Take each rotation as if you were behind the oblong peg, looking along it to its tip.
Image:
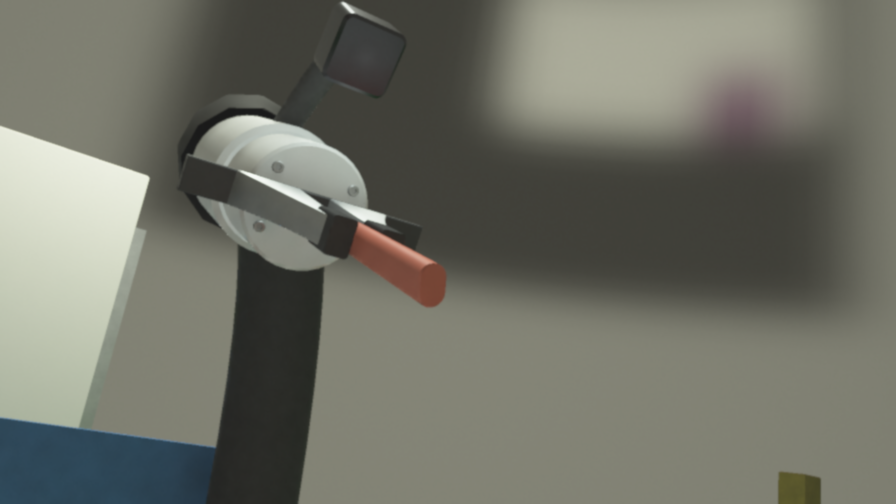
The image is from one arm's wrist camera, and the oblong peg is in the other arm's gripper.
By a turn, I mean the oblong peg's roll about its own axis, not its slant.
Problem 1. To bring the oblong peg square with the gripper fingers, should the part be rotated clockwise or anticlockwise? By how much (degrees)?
15° anticlockwise
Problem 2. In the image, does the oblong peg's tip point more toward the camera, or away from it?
Toward
